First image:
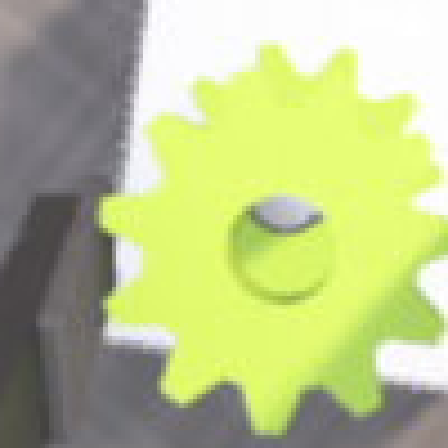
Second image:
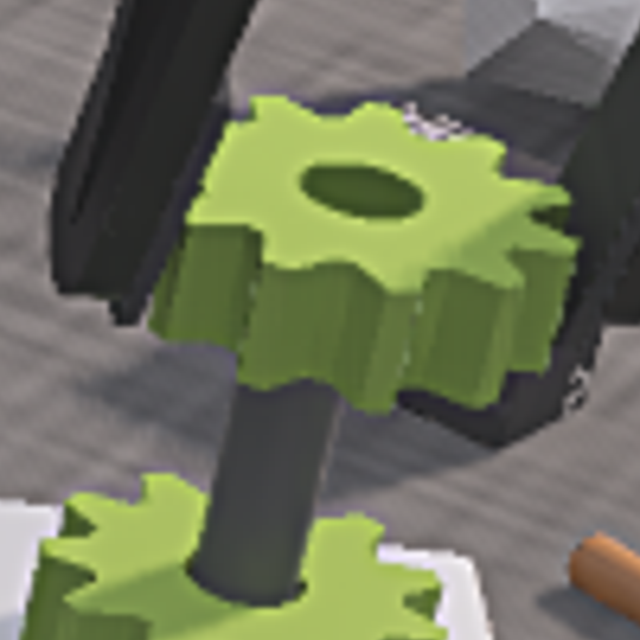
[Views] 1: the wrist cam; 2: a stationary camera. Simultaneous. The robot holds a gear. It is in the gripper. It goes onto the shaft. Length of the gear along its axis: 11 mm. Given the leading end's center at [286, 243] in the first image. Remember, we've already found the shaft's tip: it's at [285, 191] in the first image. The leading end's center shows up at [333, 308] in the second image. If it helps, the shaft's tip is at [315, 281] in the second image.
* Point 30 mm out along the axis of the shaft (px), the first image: [267, 201]
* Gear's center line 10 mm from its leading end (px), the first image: [281, 248]
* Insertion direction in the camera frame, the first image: [0.00, -0.04, 1.00]
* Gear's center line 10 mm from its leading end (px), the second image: [358, 205]
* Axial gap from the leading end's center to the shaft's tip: 0.3 mm
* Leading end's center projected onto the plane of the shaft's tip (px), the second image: [332, 311]
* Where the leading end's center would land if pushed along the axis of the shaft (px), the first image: [287, 243]
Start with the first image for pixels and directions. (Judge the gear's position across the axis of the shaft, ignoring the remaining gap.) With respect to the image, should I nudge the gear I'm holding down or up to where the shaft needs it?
up
